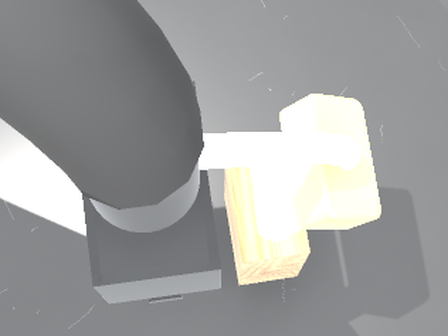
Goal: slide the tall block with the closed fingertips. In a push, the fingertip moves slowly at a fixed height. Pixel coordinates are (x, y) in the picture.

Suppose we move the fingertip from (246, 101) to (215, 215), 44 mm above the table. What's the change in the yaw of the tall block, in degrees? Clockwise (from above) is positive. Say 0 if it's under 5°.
-51
